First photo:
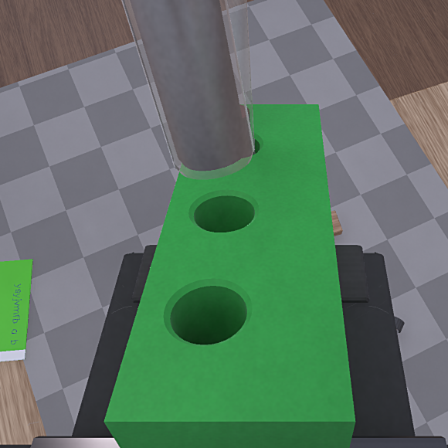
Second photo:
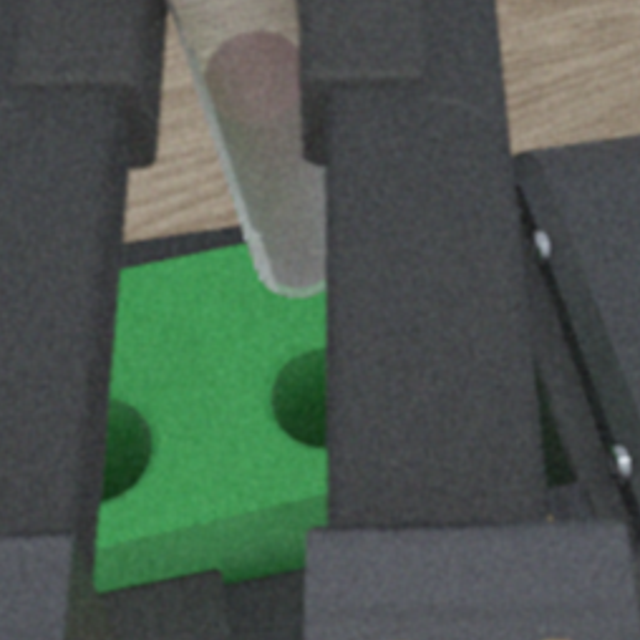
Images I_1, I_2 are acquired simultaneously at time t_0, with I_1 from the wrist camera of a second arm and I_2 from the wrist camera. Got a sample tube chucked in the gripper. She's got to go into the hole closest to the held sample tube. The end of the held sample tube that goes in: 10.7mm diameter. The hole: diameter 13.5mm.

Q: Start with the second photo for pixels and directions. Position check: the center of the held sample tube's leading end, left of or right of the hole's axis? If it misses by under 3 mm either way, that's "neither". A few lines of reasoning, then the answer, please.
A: Tip at (300, 255), hole at (323, 394)
Gap along the axis ≈ 28.7 mm
Pushed straight in, it lands at (306, 365)
Its miss has a component of 15.9 px left
Scale that way ≈ 7.81 px/mm
Offset = 15.9 / 7.81 = 2.0 mm
Answer: neither
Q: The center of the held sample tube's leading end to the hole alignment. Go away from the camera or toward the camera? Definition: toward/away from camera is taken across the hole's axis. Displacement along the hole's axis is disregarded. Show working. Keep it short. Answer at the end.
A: The second photo: tip at (300, 255), hole at (323, 394)
The first photo: tip at (215, 161), hole at (208, 310)
Let g be the gap along the axis, d the offset away from the second photo's camera, and s the offset to the right in the second photo
s ≈ -2.0 mm
In the second photo it looks 15.3 mm out along the axis: 0.41 g + 0.91 d + 0.01 s = 15.3
In the first photo it looks 19.0 mm out along the axis: 0.66 g - 0.32 d - 0.68 s = 19.0
Solving: g = 28.6 mm, d = 3.9 mm
Answer: toward
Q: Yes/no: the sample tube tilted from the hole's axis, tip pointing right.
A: yes
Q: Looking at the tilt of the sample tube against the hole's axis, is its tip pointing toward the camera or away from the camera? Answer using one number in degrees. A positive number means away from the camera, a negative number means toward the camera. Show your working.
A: If it were straight, the sample tube would be seen about 29° from end-on
It's seen about 21° from end-on
Its tail end leans 29 - 21 = 8° toward the camera, so its tip points away from the camera
Answer: +8
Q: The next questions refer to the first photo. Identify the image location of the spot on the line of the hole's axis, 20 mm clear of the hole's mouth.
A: (191, 219)
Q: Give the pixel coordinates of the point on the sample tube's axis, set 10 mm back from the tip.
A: (196, 83)
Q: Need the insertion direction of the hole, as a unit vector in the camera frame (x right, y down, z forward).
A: [0.00, 0.70, 0.72]
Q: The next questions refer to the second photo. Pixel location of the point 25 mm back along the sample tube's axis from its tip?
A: (278, 165)
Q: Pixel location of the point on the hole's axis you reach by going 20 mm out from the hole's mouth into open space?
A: (321, 321)
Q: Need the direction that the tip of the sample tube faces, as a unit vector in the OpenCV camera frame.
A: [0.05, 0.52, 0.85]
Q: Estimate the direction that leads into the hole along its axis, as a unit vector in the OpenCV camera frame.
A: [-0.01, 0.64, 0.77]
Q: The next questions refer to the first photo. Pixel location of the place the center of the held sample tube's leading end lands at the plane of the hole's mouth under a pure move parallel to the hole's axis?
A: (233, 304)
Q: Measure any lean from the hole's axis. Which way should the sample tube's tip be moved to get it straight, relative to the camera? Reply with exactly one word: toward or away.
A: away
